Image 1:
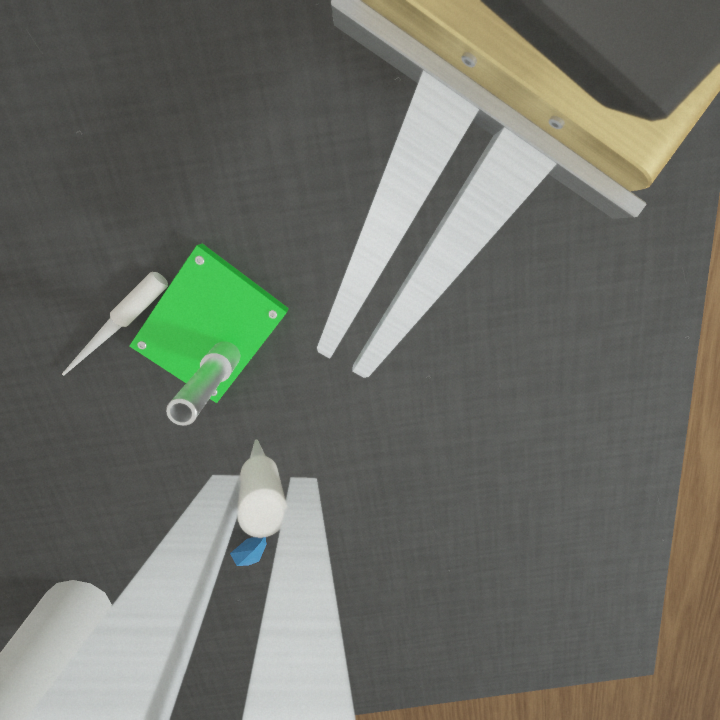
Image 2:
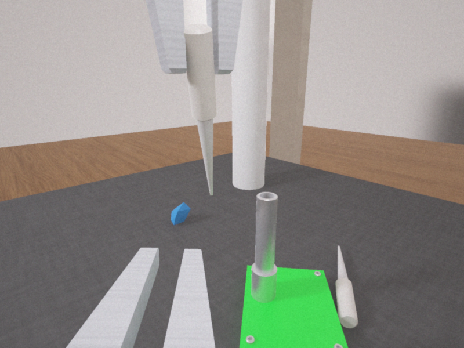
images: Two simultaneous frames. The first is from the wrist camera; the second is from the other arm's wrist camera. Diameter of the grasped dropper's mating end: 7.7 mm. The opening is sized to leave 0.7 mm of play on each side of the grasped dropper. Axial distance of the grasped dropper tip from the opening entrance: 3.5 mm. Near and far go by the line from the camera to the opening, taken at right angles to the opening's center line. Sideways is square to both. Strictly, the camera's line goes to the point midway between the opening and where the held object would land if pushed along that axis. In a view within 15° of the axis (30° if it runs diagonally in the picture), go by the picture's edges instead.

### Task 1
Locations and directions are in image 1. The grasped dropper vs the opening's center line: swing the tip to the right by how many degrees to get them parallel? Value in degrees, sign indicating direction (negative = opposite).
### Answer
1
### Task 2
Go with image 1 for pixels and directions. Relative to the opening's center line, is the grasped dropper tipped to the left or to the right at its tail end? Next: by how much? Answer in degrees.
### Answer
1 degree right
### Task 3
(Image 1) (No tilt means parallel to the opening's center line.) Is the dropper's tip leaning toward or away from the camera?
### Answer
It's leaning away from the camera.
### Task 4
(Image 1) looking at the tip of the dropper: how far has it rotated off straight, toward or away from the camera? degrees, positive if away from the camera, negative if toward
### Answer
+23°
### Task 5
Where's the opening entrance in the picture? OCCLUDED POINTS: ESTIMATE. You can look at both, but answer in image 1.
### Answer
x=181, y=412
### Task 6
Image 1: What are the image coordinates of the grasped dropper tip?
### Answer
x=256, y=441
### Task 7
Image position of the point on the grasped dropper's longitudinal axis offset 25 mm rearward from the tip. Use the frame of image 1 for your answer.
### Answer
x=257, y=454
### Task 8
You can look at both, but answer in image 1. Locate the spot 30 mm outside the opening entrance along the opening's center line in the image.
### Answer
x=150, y=452
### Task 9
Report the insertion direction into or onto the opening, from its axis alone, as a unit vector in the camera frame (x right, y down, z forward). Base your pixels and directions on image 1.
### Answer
[-0.03, -0.35, 0.94]
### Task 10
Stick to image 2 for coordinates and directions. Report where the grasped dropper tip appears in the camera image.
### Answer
x=211, y=194
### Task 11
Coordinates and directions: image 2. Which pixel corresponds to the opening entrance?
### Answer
x=267, y=195
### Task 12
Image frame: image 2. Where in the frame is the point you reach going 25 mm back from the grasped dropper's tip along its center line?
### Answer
x=208, y=160
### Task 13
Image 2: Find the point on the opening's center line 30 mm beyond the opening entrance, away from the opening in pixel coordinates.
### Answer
x=269, y=146
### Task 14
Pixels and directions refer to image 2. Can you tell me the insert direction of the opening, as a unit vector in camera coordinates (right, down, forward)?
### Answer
[0.00, 0.95, 0.31]
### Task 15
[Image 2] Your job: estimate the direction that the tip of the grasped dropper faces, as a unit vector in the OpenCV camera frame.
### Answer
[0.01, 0.75, 0.66]
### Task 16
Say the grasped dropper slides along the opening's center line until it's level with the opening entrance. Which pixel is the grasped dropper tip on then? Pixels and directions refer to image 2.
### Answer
x=211, y=200
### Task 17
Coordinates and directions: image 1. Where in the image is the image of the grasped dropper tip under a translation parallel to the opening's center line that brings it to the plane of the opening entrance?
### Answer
x=257, y=437
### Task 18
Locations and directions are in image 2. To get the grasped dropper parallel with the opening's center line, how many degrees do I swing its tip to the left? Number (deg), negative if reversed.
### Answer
0
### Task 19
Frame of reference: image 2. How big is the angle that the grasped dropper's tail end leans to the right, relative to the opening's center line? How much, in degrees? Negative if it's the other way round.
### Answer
0
